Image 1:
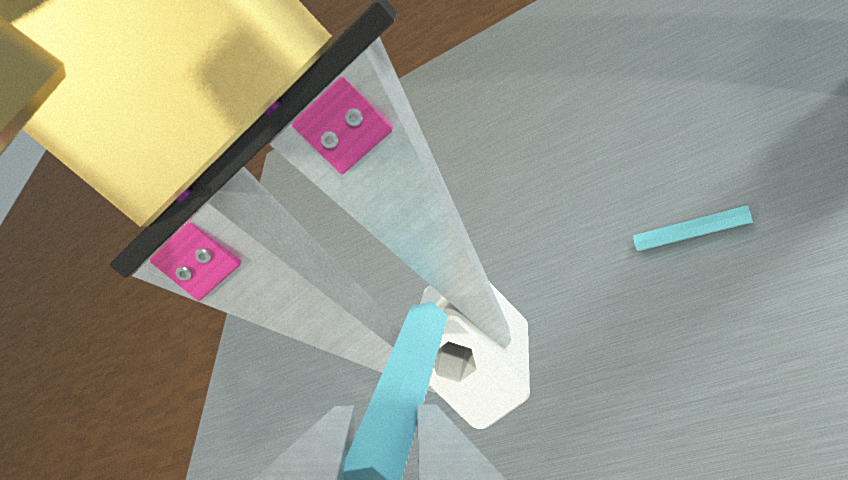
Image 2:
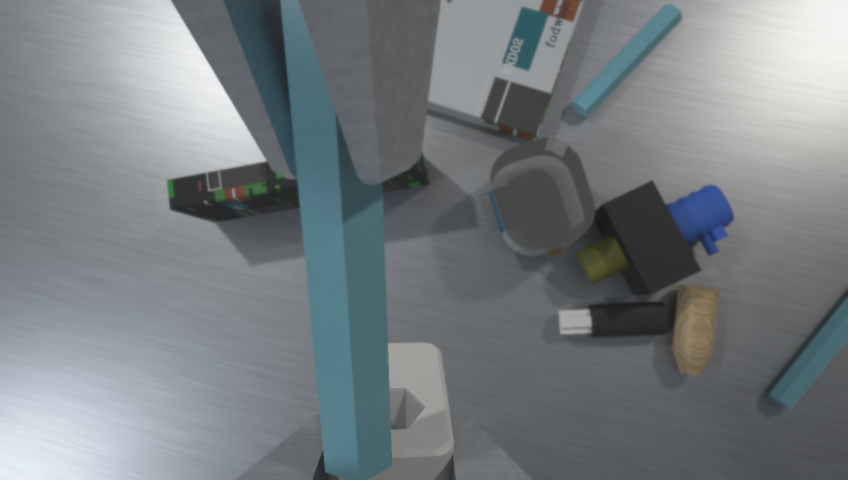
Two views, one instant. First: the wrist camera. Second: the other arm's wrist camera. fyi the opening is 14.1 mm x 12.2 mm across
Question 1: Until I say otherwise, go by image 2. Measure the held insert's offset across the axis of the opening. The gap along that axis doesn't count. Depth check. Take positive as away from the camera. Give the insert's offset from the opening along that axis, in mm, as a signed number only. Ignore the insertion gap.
-15.4
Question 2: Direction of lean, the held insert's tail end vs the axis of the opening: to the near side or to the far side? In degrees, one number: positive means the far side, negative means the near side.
-2
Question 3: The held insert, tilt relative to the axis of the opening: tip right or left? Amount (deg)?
1° right
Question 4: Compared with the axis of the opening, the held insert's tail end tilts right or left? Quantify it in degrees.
1° left
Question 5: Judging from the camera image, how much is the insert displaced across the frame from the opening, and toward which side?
5.3 mm toward the left
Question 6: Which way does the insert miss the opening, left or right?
left
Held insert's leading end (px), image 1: (427, 320)
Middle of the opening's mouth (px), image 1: (453, 362)
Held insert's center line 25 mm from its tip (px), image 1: (411, 364)
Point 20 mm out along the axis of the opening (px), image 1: (446, 402)
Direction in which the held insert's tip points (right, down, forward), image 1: [0.16, -0.30, 0.94]
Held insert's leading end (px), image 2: (358, 454)
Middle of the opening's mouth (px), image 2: (388, 407)
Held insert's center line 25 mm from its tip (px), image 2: (349, 323)
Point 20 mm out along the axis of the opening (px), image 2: (386, 314)
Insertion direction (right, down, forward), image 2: [-0.01, 0.92, 0.38]
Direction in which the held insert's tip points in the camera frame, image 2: [0.01, 0.91, 0.42]
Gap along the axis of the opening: 2.9 mm
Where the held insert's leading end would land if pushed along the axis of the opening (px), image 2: (358, 469)
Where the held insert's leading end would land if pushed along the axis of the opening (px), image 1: (428, 315)
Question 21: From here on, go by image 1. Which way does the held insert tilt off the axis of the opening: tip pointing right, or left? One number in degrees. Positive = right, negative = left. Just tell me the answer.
+1
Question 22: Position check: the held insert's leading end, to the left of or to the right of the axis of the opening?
Left
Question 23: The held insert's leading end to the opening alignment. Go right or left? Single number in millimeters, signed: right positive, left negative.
+10.1
